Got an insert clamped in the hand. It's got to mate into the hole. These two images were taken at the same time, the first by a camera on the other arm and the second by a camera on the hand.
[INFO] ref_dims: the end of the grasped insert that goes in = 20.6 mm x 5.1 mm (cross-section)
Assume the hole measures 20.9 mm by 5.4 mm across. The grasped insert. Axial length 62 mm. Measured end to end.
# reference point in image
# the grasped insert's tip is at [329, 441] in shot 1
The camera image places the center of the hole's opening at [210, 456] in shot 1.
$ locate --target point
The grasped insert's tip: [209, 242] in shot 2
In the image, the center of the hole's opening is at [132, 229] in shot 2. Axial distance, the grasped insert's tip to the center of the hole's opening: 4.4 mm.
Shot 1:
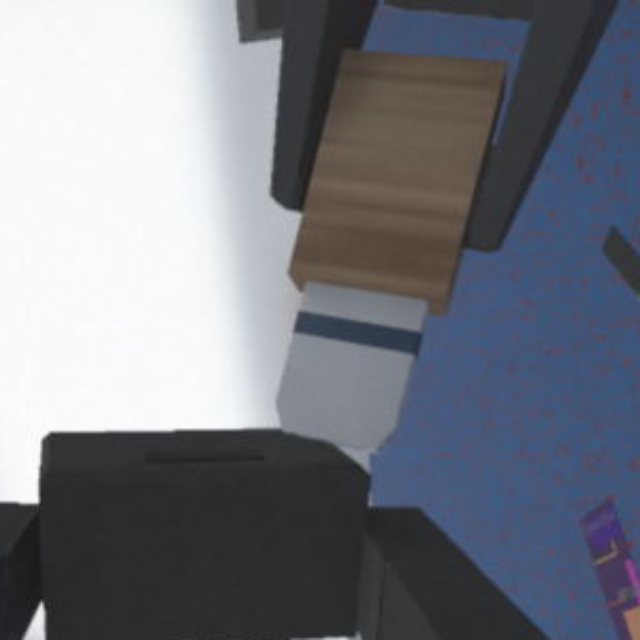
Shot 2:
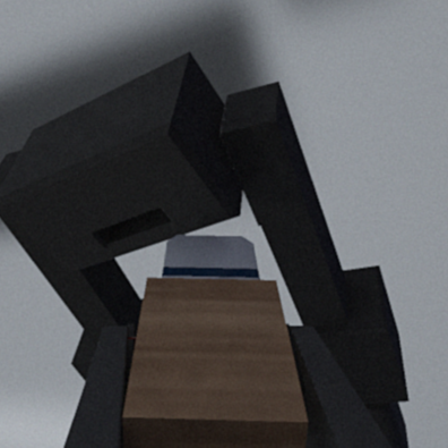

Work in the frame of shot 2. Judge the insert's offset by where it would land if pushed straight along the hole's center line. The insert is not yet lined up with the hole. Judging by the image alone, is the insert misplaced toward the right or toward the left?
Toward the right
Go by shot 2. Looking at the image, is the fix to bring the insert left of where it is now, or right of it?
The fix is to bring it left.
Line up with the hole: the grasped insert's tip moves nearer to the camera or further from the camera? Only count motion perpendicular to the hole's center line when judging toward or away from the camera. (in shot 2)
Further
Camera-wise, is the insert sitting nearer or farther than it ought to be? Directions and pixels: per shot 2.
nearer
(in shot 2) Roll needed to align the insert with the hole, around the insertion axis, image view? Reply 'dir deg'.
ccw 31
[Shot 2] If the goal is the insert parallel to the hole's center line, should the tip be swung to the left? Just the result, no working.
No
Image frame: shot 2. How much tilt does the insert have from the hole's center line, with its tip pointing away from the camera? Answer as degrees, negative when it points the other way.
+21
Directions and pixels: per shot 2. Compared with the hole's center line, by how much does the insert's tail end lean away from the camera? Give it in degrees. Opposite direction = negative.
-21
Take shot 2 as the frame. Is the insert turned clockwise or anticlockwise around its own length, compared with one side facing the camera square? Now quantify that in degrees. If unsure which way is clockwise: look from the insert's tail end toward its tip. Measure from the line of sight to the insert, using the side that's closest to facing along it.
Clockwise, 2°
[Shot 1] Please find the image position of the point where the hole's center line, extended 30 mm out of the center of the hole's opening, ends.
[214, 277]
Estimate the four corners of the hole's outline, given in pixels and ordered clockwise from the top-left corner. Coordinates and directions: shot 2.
[94, 233], [159, 209], [171, 224], [106, 246]
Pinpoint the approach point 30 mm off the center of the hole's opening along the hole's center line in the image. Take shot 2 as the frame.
[103, 329]
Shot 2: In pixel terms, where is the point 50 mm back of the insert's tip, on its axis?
[212, 387]
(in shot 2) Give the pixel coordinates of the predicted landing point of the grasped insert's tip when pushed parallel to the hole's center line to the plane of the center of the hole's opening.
[211, 229]
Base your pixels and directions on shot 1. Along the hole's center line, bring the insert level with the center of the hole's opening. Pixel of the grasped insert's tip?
[327, 467]
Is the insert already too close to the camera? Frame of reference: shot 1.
Yes
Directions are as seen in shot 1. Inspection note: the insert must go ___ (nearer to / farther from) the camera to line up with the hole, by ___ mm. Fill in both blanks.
Farther from, 3.4 mm
